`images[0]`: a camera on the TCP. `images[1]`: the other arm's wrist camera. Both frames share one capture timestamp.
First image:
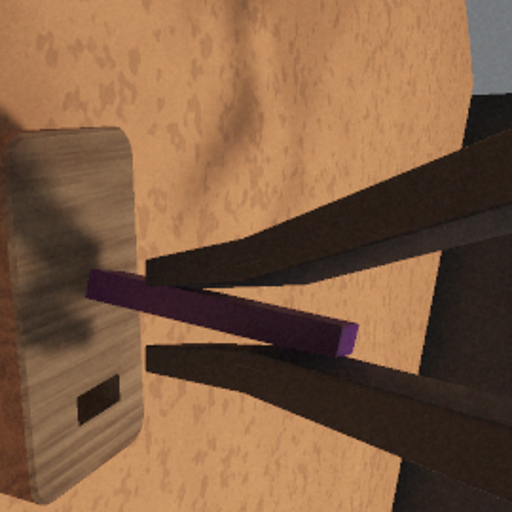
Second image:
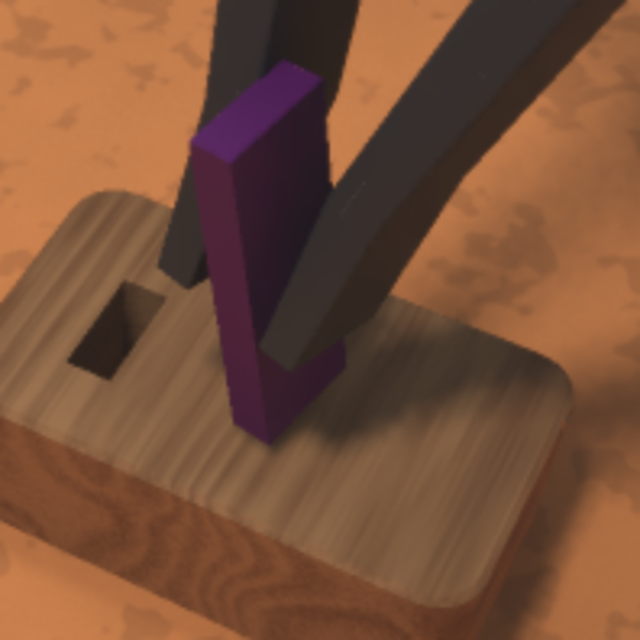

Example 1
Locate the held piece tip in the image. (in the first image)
(105, 284)
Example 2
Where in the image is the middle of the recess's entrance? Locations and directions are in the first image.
(99, 399)
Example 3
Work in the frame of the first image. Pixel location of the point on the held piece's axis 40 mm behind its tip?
(302, 330)
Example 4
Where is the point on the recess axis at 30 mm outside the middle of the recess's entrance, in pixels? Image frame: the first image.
(232, 425)
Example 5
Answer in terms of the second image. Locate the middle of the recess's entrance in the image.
(117, 329)
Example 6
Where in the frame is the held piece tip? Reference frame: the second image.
(290, 396)
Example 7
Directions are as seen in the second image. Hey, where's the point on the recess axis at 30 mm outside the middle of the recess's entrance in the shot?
(119, 163)
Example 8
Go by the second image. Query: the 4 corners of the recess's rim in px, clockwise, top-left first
(124, 279), (168, 297), (110, 381), (65, 362)
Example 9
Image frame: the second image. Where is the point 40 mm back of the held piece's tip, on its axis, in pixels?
(262, 163)
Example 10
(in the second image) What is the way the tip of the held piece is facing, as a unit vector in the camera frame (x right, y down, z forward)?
[0.16, 0.64, 0.75]
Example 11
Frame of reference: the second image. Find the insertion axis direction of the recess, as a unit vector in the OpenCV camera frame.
[0.01, 0.63, 0.77]
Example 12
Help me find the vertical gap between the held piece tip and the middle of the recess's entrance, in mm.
2.6 mm
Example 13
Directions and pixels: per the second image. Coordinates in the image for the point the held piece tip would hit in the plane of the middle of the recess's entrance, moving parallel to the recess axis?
(288, 409)
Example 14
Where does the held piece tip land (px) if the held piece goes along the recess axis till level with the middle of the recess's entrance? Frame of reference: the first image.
(95, 283)
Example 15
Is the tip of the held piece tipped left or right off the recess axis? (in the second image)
right
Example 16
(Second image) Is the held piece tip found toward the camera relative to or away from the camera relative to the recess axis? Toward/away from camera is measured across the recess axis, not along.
toward
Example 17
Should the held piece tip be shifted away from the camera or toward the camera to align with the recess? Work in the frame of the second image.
away
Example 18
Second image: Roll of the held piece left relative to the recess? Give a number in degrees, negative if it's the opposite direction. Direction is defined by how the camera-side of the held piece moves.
14
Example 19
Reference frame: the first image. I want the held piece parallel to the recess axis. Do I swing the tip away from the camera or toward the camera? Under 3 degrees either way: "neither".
away
